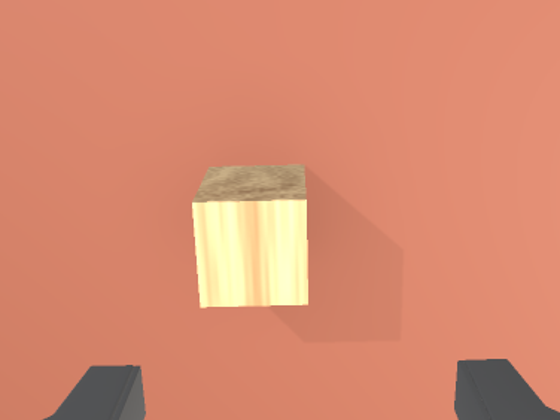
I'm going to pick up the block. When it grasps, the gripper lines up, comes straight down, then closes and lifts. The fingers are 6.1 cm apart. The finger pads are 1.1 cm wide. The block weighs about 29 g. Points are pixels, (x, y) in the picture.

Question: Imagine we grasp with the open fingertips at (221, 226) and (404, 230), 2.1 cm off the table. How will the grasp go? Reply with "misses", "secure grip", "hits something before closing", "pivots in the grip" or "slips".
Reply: hits something before closing
